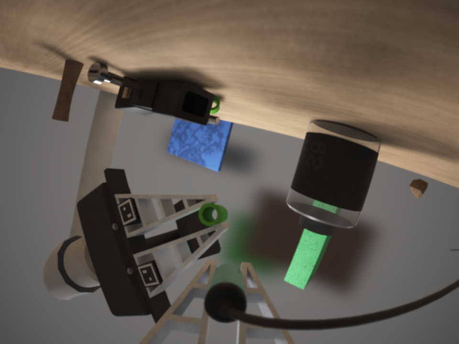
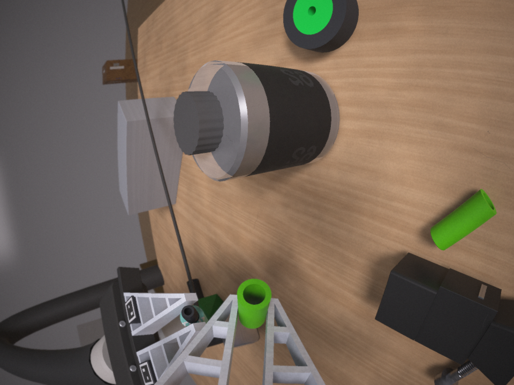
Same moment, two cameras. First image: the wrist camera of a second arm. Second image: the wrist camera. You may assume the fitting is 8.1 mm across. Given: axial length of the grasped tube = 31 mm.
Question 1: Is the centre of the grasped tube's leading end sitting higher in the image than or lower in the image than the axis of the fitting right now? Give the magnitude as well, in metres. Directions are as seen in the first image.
Higher, 0.030 m
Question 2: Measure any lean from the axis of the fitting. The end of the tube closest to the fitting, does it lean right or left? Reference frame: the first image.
It leans left.
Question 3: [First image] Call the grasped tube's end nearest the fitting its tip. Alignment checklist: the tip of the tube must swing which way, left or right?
right
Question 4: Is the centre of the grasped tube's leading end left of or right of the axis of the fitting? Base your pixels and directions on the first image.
Left
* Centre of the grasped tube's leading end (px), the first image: [209, 214]
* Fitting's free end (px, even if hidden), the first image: [228, 269]
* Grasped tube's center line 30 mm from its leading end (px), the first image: [218, 214]
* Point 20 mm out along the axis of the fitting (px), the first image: [229, 262]
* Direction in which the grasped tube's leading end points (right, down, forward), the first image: [-0.12, -0.18, -0.98]
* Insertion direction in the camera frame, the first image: [-0.02, -0.18, -0.98]
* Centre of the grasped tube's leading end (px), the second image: [252, 316]
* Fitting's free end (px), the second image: [187, 311]
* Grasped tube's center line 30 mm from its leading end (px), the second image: [254, 294]
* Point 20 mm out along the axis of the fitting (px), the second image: [180, 302]
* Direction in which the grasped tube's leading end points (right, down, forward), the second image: [-0.04, 0.68, 0.74]
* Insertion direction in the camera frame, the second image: [-0.07, 0.60, 0.79]
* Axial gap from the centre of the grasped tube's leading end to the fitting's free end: 0.005 m
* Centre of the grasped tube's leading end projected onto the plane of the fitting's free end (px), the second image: [251, 317]
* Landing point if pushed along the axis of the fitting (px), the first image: [208, 214]
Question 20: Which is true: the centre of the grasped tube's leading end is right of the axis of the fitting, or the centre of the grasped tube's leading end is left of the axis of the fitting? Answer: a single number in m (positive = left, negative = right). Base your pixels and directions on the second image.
-0.032
